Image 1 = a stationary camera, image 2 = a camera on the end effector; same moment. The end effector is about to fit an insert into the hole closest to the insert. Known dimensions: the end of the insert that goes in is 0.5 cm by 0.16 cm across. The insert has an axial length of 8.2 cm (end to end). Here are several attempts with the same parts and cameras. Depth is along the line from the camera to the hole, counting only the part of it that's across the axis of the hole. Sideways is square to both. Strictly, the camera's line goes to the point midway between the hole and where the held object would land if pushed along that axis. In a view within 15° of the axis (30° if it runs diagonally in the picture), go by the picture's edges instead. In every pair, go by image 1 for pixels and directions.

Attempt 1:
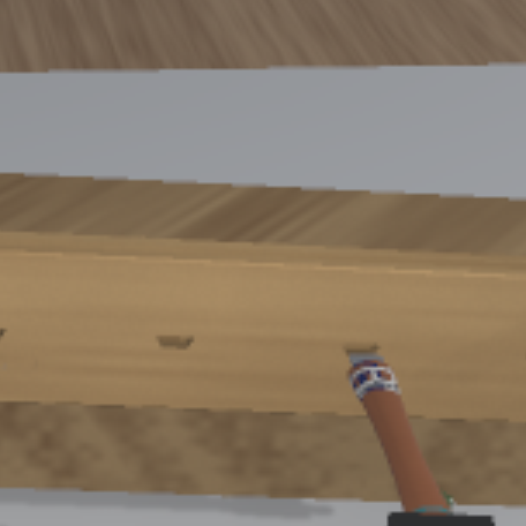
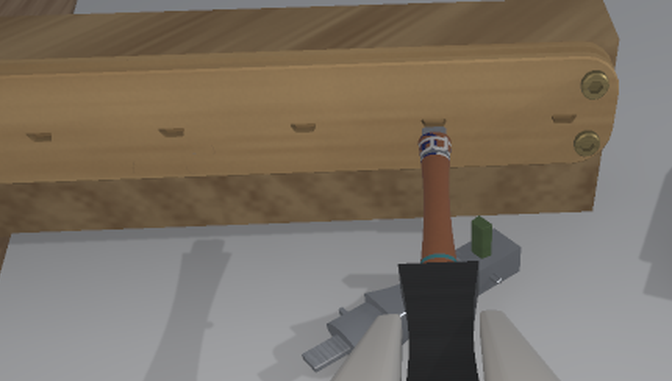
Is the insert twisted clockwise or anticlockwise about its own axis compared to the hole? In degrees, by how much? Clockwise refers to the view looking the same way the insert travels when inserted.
0°

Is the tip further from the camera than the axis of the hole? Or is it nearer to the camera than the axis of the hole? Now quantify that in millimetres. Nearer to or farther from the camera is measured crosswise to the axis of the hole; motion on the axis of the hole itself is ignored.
0.0 mm

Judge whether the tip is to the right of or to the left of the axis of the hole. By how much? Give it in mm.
0.0 mm

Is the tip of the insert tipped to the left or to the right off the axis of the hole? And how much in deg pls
0°

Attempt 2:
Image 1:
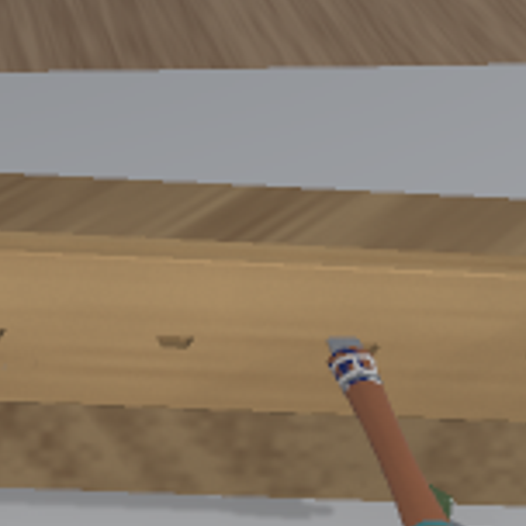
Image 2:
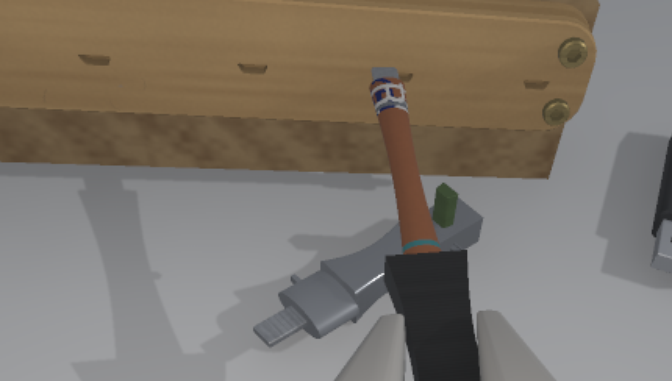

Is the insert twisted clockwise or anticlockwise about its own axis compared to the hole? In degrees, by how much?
anticlockwise, 1°

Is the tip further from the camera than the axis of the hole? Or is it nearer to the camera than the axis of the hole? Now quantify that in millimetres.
nearer, 2.8 mm

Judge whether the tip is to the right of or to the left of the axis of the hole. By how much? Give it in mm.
left, 2.1 mm

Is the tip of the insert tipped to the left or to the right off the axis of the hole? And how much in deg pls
left, 2°

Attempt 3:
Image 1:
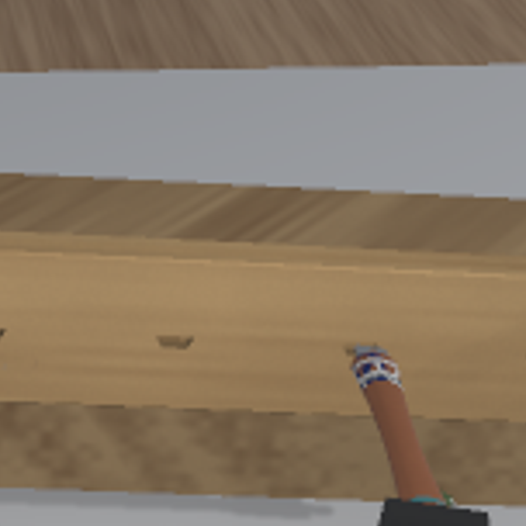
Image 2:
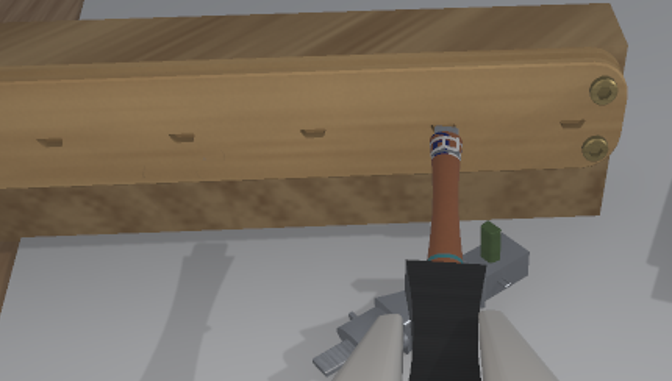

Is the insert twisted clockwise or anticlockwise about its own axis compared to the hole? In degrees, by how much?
clockwise, 6°

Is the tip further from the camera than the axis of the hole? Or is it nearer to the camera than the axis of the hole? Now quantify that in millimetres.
nearer, 0.7 mm

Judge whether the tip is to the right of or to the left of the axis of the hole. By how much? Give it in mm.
right, 1.0 mm

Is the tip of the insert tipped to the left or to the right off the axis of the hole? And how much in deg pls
right, 2°

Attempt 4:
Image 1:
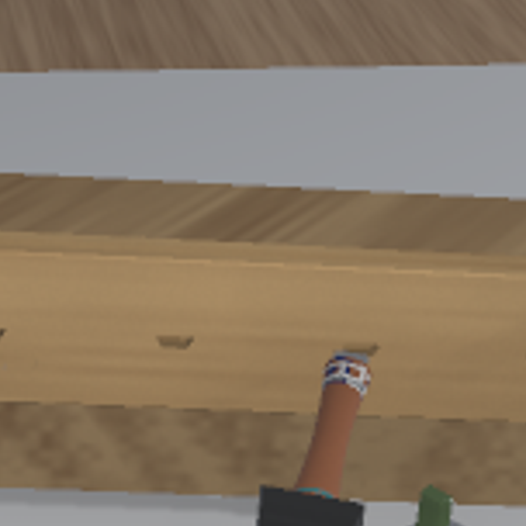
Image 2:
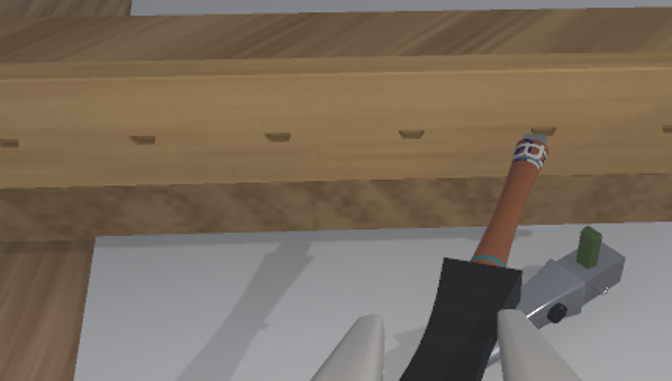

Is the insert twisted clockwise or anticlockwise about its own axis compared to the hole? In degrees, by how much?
anticlockwise, 1°

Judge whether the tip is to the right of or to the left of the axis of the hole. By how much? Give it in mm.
left, 1.6 mm

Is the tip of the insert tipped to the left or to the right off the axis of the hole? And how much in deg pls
right, 15°

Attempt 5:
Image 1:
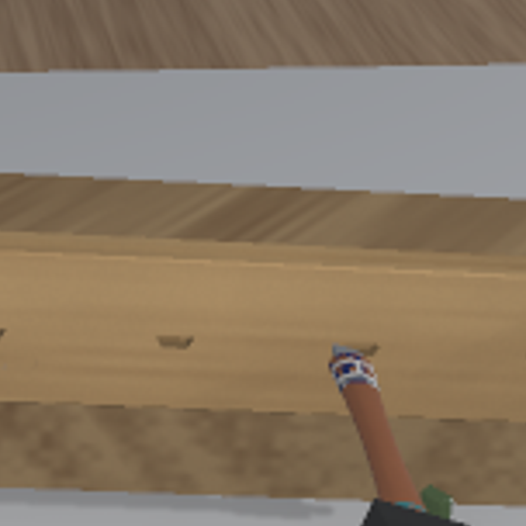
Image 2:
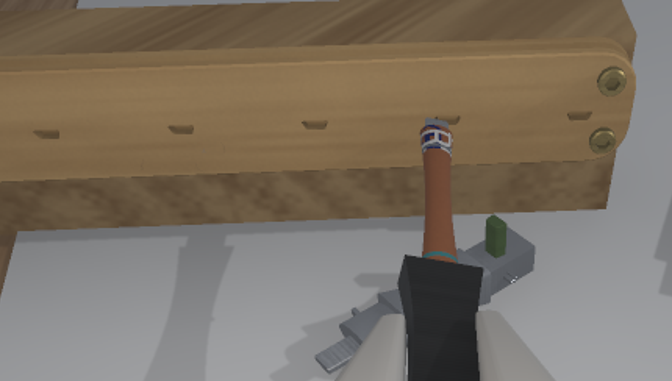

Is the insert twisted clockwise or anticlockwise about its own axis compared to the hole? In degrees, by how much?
clockwise, 15°

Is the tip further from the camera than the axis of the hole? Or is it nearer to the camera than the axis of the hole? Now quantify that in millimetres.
nearer, 1.2 mm

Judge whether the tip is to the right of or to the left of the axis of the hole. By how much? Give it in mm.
left, 2.2 mm

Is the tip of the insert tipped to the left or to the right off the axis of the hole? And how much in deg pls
right, 1°
